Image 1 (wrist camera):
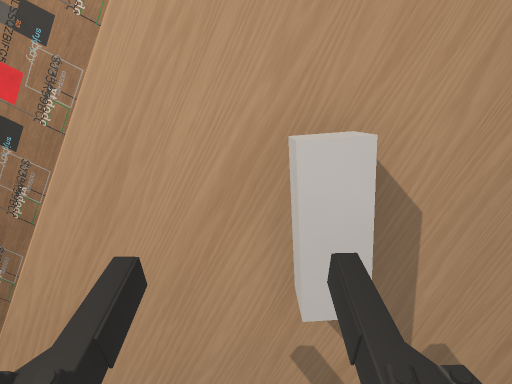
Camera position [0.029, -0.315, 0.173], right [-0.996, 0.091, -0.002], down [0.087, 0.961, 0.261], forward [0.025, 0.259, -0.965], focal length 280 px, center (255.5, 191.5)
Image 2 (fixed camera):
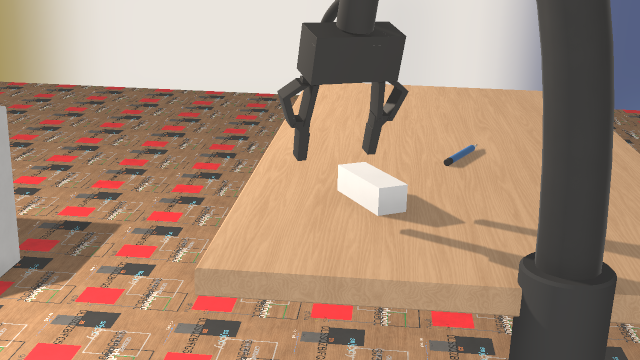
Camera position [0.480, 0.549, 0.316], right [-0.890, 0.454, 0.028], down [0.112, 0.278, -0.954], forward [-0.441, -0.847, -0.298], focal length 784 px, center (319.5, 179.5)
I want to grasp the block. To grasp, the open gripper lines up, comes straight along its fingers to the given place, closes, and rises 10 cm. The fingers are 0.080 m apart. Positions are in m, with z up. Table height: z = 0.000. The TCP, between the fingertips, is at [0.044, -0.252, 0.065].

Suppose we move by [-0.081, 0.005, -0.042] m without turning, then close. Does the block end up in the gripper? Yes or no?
No
